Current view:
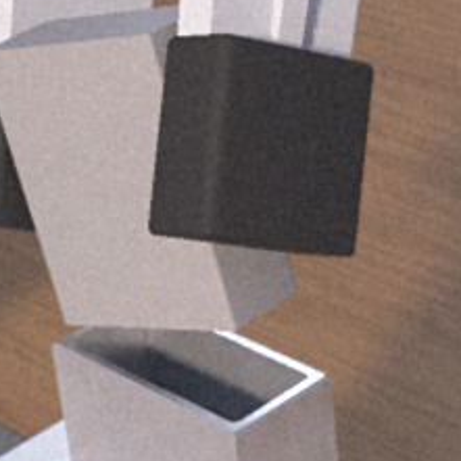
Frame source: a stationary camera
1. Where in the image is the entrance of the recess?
(186, 358)
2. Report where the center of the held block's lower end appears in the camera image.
(178, 307)
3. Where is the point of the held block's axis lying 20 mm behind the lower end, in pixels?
(126, 134)
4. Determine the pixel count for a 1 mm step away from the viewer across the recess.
4.8
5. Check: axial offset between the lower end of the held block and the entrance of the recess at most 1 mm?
no
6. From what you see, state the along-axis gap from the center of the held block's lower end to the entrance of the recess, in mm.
6
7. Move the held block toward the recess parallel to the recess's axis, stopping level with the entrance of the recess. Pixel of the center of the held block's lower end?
(185, 357)
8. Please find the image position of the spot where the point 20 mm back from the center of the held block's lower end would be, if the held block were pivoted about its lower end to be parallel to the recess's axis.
(157, 141)
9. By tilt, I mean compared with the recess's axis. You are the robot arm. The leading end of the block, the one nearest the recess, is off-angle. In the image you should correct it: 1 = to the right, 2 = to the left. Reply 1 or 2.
2
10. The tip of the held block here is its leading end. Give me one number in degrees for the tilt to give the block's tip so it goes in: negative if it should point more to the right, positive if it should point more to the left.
+9°
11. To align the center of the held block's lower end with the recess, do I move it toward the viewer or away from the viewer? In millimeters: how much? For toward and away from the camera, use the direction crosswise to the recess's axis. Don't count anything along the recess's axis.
0 mm
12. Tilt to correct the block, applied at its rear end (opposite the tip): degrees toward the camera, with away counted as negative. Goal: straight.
13°
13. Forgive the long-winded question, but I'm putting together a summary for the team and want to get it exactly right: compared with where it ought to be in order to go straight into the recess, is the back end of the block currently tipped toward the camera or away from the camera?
Away
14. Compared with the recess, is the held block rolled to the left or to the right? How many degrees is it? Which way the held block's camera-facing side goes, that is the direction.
6 deg right
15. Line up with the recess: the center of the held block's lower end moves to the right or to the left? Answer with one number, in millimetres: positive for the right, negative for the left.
0
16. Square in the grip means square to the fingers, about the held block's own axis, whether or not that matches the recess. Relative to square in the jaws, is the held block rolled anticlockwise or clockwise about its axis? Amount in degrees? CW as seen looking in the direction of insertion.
7 deg anticlockwise
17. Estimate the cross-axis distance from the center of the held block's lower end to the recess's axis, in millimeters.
0
